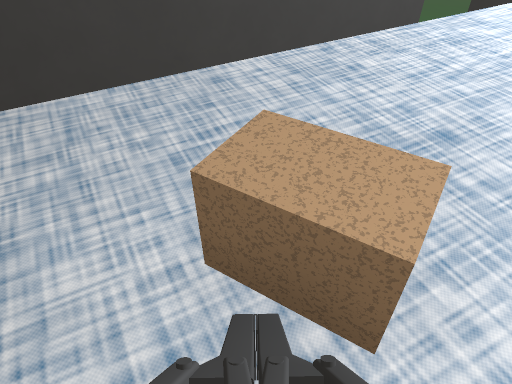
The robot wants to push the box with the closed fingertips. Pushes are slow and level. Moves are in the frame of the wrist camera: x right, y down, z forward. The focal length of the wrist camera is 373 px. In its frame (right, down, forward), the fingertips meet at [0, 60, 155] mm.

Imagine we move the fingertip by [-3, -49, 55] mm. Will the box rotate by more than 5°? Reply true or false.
true
